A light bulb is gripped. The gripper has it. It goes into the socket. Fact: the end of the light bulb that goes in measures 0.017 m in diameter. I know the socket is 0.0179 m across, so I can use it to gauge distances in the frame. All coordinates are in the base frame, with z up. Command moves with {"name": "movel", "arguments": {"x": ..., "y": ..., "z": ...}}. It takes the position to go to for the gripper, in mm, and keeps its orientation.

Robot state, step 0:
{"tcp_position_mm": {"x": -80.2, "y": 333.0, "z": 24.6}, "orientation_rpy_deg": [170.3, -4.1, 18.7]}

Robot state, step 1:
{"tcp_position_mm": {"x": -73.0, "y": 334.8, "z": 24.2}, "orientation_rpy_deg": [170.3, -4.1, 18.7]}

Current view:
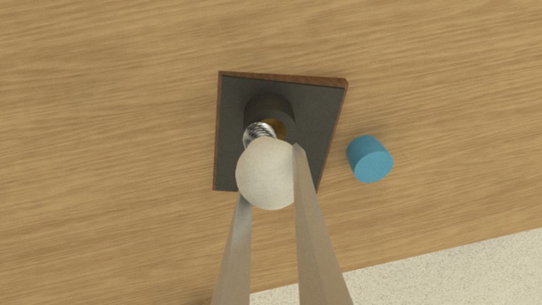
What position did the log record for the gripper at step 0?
{"x": -80.2, "y": 333.0, "z": 24.6}
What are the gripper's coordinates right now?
{"x": -73.0, "y": 334.8, "z": 24.2}
